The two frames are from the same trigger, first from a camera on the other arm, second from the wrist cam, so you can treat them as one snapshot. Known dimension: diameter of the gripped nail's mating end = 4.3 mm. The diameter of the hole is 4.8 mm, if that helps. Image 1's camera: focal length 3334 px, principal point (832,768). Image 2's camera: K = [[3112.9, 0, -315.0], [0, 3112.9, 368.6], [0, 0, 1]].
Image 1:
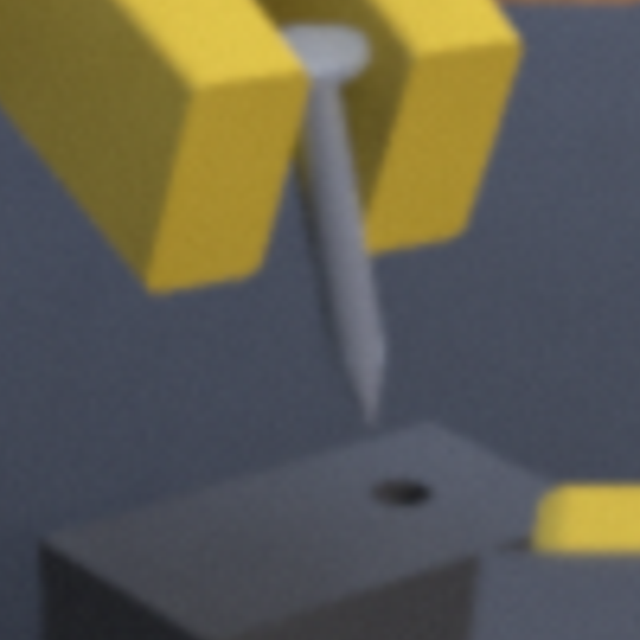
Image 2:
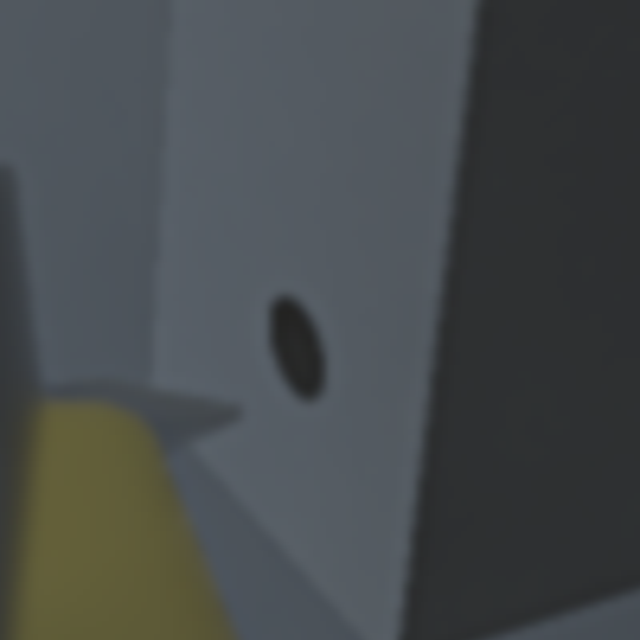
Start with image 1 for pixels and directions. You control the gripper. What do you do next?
Swing the gripped nail's rear end 10.2° right and 6.3° away from the camera, pivoting on its tip. Shift the gripped nail 3 mm right and 2 mm towards the camera. Then slide it straight in.
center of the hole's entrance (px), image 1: (401,492)
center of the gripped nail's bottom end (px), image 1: (370,423)
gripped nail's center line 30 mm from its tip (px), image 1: (306,72)
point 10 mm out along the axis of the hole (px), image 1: (405,376)
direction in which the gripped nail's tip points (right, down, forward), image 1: [0.07, 0.80, 0.59]
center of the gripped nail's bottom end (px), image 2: (239,412)
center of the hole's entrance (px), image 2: (296,348)
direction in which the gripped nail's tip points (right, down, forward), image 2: [0.90, -0.11, 0.42]
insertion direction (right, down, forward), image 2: [0.92, -0.26, 0.28]
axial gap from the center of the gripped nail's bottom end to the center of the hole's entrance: 5 mm
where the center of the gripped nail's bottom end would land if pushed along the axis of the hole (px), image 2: (340,381)
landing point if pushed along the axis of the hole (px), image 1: (368,479)
